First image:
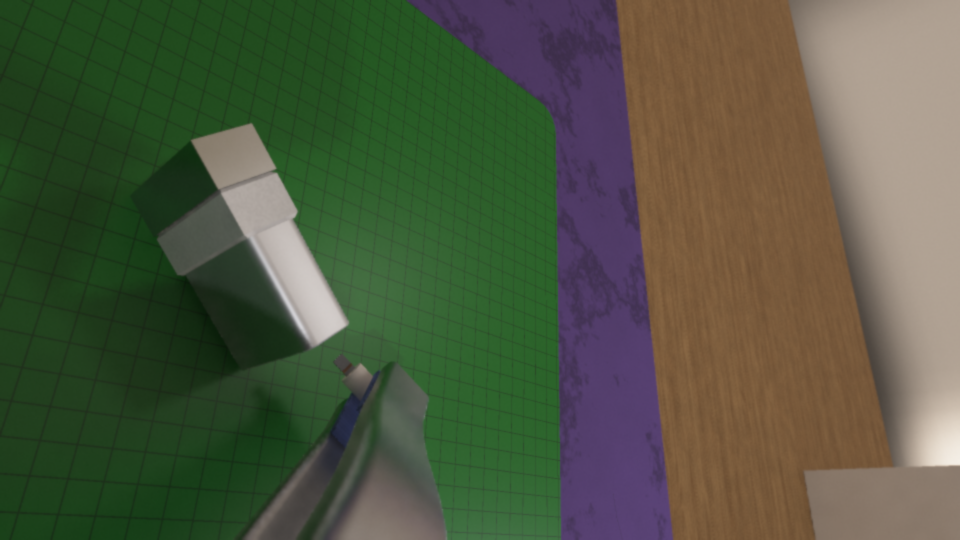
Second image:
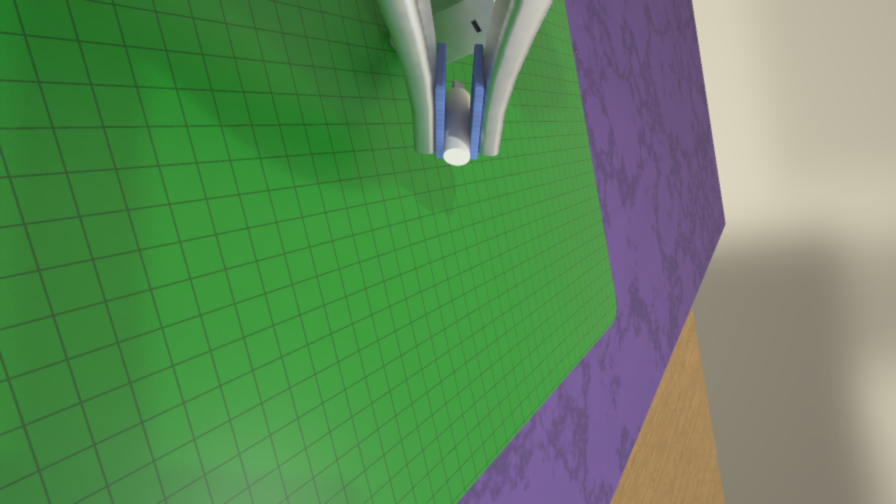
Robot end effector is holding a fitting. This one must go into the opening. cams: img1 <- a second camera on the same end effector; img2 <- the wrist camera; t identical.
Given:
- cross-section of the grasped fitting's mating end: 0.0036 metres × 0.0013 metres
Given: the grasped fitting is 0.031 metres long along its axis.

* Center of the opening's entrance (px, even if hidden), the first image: (315,340)
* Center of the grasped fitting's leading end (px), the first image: (337,357)
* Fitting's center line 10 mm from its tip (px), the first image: (359,381)
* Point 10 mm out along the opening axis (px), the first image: (332,371)
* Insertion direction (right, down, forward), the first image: [-0.44, -0.88, -0.15]
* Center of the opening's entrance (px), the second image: (476,26)
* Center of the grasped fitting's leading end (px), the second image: (458,83)
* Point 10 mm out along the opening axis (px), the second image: (467,46)
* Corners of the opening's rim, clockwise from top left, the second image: (470,21), (475,19), (482,31), (477,33)
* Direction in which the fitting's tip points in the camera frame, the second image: [0.02, -0.86, 0.50]
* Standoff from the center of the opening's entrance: 9.6 mm
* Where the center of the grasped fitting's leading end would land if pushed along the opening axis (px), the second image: (465,64)
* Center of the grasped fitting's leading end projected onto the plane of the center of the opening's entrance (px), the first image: (322,330)

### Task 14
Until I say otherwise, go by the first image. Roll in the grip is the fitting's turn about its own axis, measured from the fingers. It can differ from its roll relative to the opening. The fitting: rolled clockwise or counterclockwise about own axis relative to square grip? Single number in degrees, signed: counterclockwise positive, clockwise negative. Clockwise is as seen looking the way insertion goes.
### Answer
-31

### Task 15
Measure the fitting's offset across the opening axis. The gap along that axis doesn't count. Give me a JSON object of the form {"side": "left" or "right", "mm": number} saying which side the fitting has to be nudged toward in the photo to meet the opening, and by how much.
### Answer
{"side": "left", "mm": 3.0}

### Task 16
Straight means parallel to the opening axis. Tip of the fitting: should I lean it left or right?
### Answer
Right.

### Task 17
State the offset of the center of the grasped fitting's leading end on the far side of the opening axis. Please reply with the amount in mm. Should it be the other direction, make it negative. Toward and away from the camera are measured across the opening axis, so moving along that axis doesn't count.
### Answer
14.1

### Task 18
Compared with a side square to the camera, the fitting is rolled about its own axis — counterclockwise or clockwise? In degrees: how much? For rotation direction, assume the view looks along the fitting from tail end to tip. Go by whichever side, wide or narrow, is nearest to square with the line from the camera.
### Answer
Can't tell exactly from this view: somewhere between 19° clockwise and 19° counterclockwise. A closer look or another angle would help.

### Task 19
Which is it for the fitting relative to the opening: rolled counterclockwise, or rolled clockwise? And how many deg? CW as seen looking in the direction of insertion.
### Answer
24° counterclockwise

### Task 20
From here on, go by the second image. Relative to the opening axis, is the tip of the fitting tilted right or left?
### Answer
Left

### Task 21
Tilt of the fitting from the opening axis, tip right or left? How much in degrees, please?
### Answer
14° left
